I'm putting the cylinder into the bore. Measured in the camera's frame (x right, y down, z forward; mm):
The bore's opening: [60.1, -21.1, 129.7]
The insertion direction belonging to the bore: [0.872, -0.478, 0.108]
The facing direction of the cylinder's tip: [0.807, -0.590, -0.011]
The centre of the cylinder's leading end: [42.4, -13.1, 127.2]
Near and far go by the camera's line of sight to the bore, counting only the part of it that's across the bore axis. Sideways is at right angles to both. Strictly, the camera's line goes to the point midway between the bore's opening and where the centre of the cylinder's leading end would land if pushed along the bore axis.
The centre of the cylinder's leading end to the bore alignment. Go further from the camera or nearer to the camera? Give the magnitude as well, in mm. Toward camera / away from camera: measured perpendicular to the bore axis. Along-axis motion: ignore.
Further, 0.6 mm
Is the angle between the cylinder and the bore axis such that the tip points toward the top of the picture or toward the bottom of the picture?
Up
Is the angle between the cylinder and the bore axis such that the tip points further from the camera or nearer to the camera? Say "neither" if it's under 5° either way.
Nearer
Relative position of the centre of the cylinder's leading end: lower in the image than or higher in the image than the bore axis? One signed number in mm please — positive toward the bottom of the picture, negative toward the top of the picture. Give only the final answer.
-1.4
